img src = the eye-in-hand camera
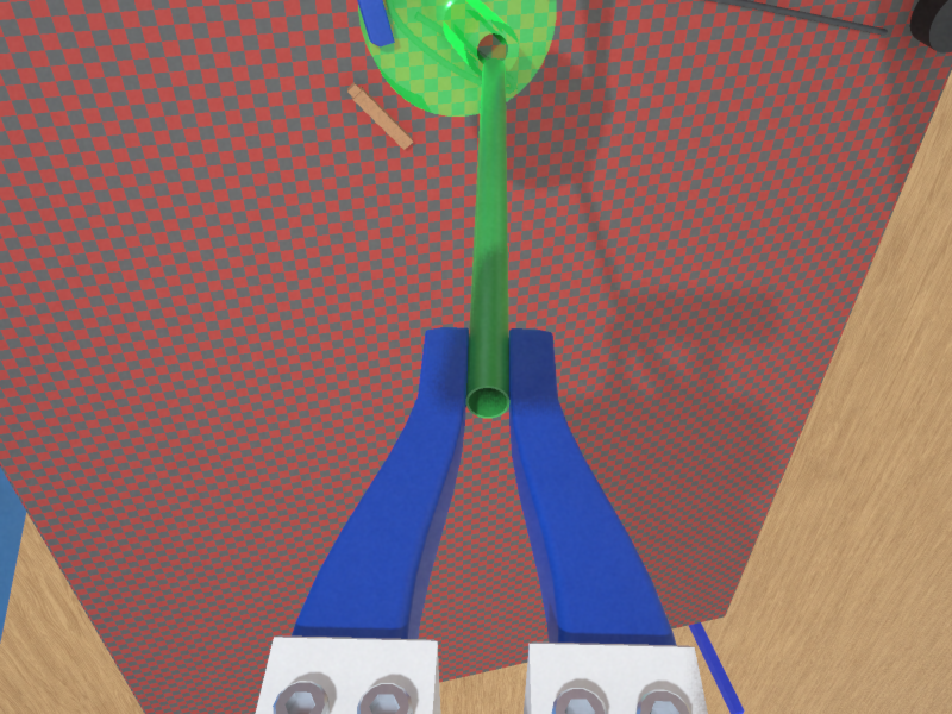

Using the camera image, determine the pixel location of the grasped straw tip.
[494, 69]

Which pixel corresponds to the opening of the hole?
[492, 50]

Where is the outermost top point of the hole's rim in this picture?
[492, 33]

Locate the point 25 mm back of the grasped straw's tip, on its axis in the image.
[493, 102]

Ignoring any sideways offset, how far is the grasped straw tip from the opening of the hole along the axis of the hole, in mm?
2.3 mm

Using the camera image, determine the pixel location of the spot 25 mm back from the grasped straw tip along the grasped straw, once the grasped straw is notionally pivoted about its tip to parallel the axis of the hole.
[518, 96]

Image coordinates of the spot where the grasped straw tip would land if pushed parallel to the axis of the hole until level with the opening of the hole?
[491, 67]

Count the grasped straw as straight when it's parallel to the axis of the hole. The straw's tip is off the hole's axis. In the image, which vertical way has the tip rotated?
Up

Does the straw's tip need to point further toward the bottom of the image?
Yes

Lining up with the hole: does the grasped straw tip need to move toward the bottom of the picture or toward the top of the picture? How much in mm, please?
4.9 mm up

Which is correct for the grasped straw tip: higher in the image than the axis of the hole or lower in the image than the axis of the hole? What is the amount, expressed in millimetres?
4.9 mm lower

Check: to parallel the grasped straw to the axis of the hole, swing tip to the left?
Yes

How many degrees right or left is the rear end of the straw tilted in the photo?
16° left.
